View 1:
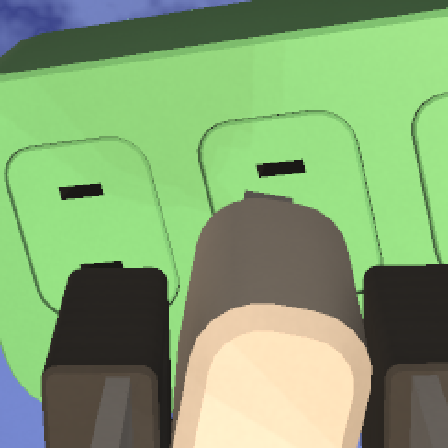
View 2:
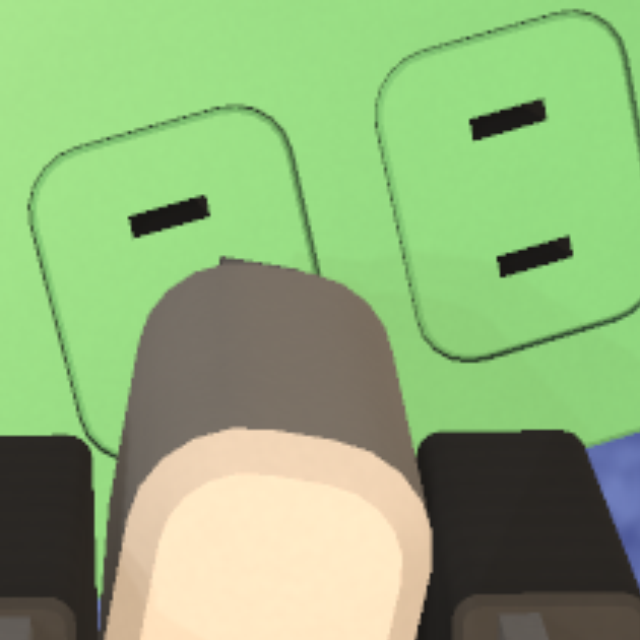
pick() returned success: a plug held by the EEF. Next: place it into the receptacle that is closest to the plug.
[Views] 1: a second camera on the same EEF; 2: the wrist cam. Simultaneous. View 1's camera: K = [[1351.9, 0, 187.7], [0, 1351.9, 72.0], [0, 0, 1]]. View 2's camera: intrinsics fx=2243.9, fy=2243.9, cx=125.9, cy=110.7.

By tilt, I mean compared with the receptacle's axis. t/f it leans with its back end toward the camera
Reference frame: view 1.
true
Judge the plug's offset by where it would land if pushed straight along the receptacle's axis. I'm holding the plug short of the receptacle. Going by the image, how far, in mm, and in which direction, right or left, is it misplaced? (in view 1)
2 mm, left
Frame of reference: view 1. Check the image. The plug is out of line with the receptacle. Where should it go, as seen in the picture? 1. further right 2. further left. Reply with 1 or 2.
1
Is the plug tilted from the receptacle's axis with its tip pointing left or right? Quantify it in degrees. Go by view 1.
10.6° left
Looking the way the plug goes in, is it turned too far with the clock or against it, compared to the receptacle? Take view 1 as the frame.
With it
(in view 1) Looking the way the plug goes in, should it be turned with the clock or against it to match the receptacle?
Against it
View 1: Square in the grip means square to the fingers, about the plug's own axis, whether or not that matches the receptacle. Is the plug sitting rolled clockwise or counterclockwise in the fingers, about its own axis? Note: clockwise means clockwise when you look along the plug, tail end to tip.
Clockwise
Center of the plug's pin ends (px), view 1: x=259, y=242
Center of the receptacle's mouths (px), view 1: x=290, y=209
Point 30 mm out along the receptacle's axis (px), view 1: x=244, y=316
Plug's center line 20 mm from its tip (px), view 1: x=262, y=310
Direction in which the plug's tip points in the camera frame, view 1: [0.03, -0.28, 0.96]
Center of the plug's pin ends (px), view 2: x=243, y=343
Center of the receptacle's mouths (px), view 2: x=186, y=286
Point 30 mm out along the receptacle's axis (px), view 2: x=277, y=404
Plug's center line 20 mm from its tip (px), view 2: x=249, y=451
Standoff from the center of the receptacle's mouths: 13 mm
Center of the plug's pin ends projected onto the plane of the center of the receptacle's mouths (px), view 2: x=207, y=297
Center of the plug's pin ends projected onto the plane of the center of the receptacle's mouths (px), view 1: x=277, y=201
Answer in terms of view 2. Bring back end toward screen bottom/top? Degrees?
Toward screen top, 4.2°
